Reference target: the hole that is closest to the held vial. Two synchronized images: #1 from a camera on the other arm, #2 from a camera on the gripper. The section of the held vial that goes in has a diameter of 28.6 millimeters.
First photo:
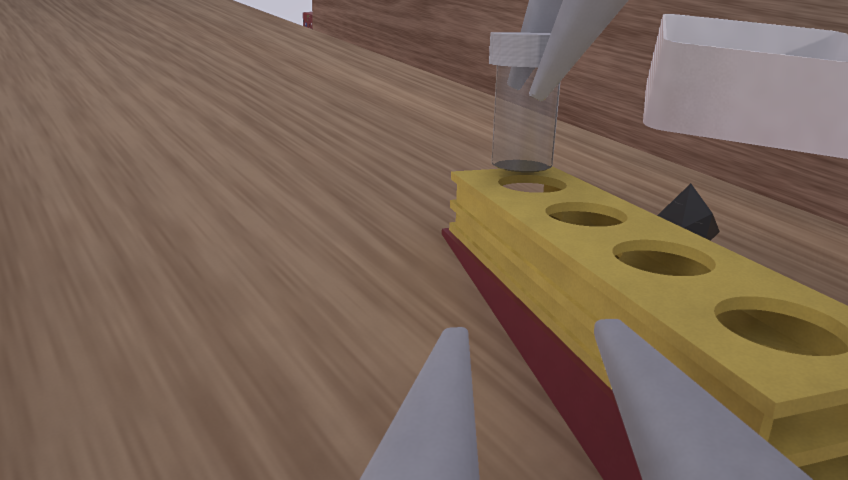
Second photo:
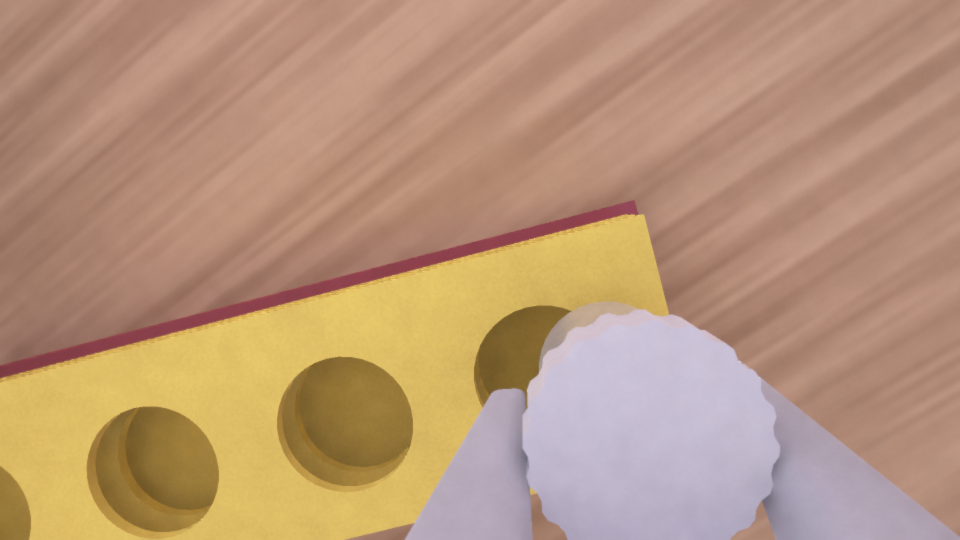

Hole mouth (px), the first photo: (532, 183)
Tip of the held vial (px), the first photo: (521, 165)
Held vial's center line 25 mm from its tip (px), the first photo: (525, 112)
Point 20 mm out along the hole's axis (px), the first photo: (535, 139)
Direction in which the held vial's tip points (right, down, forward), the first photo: [-0.02, 0.94, 0.35]
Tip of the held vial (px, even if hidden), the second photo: (606, 367)
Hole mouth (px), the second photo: (543, 374)
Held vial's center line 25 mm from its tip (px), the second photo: (620, 393)
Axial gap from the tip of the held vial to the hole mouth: 5.0 mm
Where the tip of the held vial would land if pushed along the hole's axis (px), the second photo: (603, 363)
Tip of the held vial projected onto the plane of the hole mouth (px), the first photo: (520, 176)
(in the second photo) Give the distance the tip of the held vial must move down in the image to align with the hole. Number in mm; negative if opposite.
+2.7
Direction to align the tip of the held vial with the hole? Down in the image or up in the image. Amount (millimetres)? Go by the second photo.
2.7 mm down
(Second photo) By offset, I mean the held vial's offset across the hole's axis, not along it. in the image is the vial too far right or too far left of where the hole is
too far right
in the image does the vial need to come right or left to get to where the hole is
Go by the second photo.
left
